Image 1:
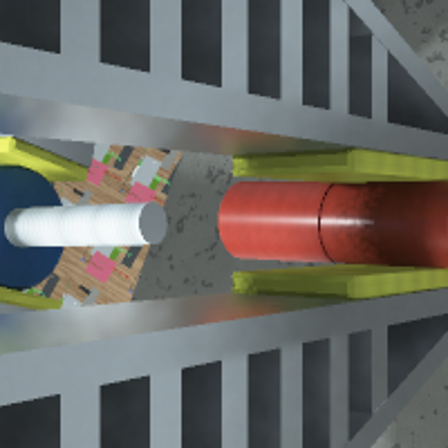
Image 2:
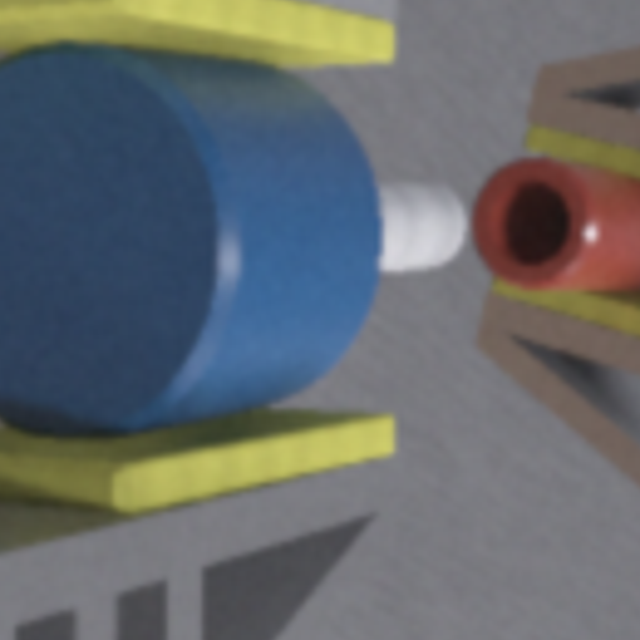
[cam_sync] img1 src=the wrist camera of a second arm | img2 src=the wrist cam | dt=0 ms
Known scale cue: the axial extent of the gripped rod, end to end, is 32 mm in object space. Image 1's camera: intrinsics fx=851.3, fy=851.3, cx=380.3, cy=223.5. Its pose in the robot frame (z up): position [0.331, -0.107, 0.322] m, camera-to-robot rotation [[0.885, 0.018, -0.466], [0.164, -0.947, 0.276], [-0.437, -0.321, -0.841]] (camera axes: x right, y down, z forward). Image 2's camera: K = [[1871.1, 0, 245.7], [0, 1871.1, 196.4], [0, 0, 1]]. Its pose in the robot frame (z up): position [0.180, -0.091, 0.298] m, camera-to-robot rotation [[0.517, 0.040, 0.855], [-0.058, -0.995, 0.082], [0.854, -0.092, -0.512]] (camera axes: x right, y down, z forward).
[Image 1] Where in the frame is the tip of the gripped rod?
[153, 223]

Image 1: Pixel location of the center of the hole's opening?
[239, 219]

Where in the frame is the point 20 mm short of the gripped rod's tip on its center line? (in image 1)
[19, 227]

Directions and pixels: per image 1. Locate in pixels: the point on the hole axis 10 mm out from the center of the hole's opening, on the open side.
[161, 217]

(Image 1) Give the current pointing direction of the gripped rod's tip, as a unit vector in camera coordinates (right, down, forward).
[0.90, -0.03, -0.44]

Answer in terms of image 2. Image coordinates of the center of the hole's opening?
[530, 223]

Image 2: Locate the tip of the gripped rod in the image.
[423, 223]

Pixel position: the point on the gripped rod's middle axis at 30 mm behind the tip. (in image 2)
[92, 240]

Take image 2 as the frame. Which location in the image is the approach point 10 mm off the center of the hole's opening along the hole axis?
[459, 217]

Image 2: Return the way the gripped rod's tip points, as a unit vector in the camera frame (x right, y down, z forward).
[0.50, -0.01, 0.87]

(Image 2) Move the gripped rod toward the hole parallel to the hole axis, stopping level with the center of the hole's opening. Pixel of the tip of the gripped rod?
[511, 229]

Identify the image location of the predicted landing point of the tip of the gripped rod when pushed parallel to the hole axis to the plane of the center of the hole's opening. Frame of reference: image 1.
[245, 226]

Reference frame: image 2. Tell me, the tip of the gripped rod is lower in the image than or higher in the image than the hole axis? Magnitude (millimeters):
Lower, 0.4 mm

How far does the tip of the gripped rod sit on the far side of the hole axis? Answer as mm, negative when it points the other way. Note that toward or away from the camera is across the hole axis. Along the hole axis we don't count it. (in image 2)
1.1

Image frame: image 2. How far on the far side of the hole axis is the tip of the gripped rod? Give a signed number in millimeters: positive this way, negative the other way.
1.1

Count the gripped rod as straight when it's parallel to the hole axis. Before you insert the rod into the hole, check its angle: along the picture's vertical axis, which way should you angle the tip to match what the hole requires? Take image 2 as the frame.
Down

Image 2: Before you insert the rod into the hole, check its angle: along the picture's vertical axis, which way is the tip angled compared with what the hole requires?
Up

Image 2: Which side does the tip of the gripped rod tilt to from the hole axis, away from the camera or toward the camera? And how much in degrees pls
0 degrees

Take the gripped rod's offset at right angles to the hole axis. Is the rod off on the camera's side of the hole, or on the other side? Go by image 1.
the other side

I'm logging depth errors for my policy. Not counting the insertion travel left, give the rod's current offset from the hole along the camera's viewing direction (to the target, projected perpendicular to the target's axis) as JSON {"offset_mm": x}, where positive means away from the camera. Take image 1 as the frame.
{"offset_mm": 1.0}
